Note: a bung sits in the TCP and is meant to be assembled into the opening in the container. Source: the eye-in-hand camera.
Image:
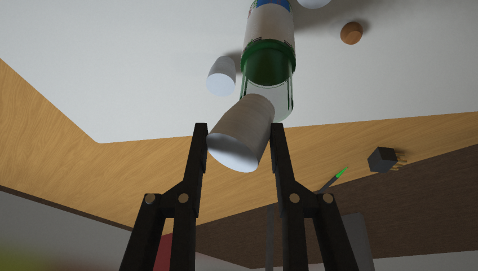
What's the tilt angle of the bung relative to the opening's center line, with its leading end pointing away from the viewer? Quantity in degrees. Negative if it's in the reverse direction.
-0.2
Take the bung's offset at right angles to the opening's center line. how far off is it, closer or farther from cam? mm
closer, 6 mm
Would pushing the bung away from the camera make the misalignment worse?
No
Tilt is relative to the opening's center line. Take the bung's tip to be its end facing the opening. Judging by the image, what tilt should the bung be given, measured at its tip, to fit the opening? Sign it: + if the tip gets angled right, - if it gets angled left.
-19.5°
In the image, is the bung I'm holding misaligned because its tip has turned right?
Yes
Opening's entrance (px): (265,106)
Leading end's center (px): (257,107)
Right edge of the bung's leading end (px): (275,113)
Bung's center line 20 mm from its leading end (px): (245,129)
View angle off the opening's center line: 44.5°
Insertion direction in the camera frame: [0.10, -0.78, 0.62]
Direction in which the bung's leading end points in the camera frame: [0.43, -0.72, 0.55]
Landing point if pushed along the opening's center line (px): (258,99)
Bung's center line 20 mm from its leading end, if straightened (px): (256,131)
